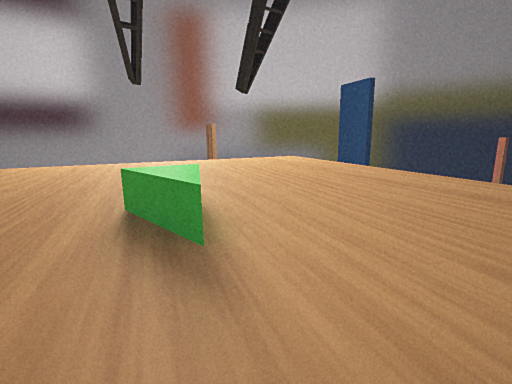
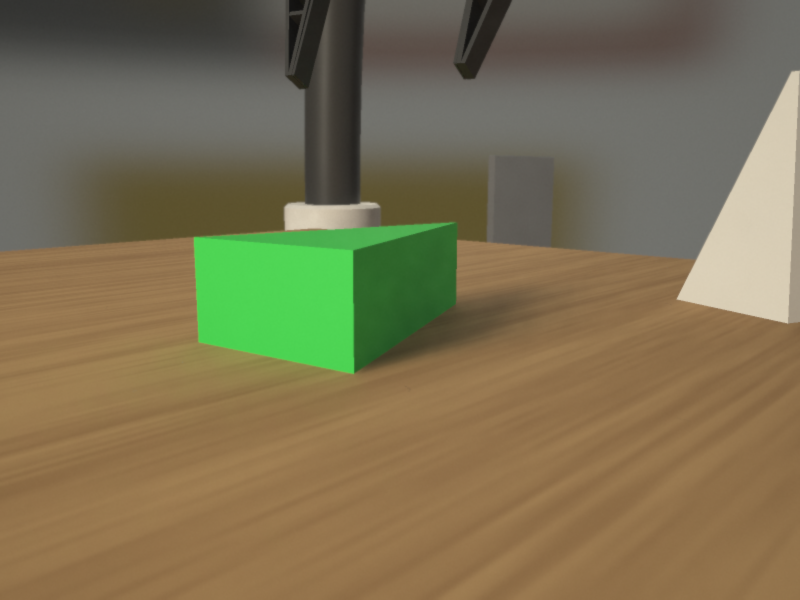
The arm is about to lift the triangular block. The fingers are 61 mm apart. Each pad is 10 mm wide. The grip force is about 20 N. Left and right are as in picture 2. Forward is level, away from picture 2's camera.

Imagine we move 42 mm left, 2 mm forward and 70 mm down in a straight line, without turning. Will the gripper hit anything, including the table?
Yes
